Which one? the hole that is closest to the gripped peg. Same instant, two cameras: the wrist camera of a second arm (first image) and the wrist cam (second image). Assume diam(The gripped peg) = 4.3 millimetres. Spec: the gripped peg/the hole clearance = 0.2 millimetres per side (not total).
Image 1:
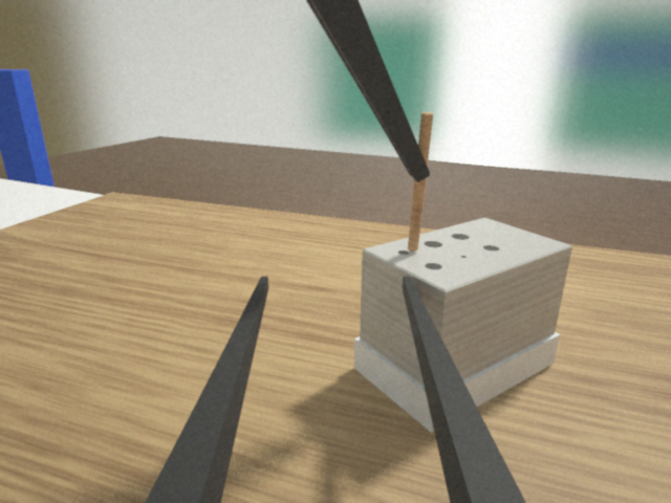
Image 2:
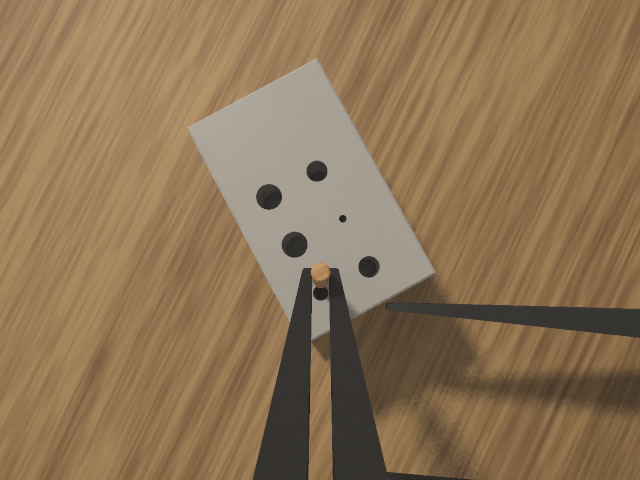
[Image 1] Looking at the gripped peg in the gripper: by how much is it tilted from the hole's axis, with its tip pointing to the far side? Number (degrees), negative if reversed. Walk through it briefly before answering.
If it were straight, the gripped peg would be seen about 69° from end-on
It's seen about 68° from end-on
Its tail end leans 69 - 68 = 1° to the near side, so its tip points to the far side
Answer: 1
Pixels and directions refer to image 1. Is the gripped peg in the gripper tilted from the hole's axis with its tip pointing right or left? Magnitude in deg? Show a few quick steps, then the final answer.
Tip at (412, 249)
50 mm back along its center line: (426, 121)
If it were straight, that would be at (421, 121)
The difference has a component of 4.6 px right
At about 2.81 px/mm, that's 4.6 / 2.81 = 1.6 mm
Its tail end leans asin(1.6 / 50) = 2° that way, so its tip points left
Answer: 2° left
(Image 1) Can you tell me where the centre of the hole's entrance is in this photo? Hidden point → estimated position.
(403, 252)
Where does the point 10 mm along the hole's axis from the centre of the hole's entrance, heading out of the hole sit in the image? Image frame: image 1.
(405, 228)
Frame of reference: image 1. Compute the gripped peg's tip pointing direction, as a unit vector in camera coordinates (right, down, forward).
[-0.03, 0.92, 0.40]
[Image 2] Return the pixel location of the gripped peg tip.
(320, 280)
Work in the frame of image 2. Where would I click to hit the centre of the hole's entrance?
(320, 293)
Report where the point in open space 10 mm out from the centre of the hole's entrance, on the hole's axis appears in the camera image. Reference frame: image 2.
(319, 293)
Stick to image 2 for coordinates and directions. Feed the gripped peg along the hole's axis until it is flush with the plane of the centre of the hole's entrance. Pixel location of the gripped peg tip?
(320, 280)
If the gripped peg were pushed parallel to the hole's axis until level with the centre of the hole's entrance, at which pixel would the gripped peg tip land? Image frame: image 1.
(412, 252)
